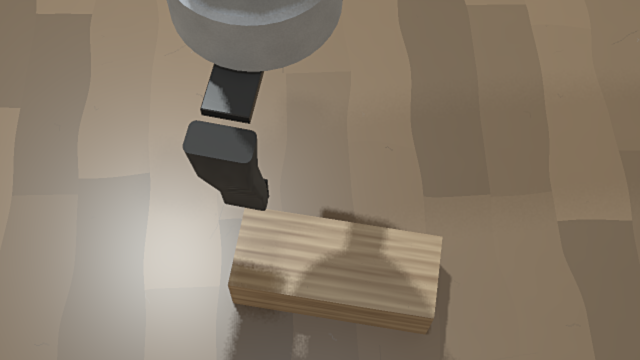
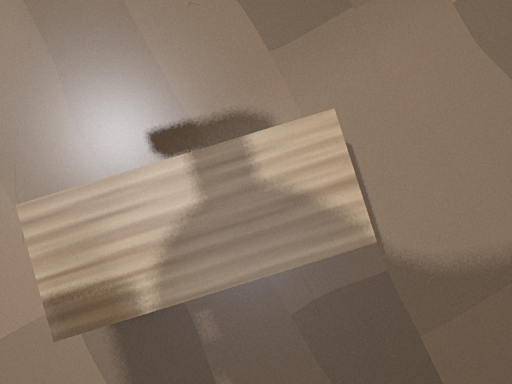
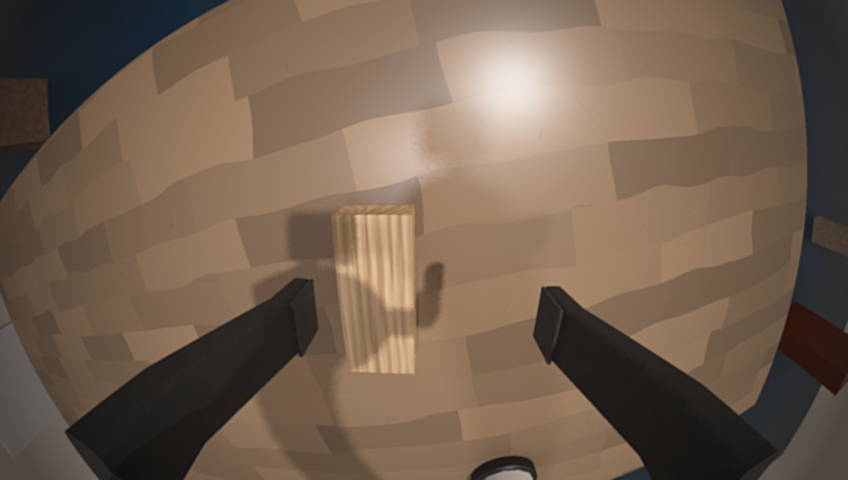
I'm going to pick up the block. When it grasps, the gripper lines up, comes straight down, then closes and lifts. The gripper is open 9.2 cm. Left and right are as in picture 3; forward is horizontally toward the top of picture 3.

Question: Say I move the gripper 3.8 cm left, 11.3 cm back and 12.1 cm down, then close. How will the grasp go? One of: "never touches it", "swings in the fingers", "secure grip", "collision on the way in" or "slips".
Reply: secure grip
